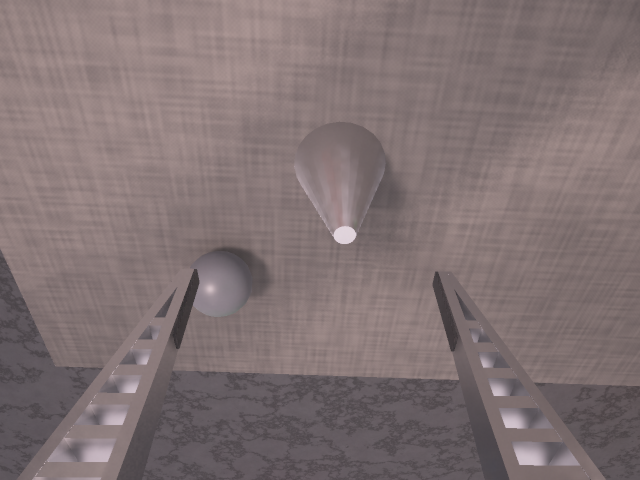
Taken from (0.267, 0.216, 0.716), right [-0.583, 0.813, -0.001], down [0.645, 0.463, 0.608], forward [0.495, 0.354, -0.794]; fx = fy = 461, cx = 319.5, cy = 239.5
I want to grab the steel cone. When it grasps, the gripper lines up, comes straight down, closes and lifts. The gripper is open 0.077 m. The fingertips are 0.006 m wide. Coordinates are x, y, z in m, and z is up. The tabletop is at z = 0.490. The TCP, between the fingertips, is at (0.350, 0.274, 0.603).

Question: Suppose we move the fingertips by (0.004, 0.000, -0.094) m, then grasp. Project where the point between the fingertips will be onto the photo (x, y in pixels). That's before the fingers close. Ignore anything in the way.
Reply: (312, 153)

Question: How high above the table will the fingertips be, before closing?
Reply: 0.019 m

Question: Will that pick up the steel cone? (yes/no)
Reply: no

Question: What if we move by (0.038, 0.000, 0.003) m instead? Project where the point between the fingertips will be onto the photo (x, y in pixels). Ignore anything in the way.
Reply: (256, 345)

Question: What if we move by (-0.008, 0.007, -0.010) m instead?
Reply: (344, 251)

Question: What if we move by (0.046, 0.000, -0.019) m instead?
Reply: (251, 314)

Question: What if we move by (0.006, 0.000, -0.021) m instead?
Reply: (307, 248)
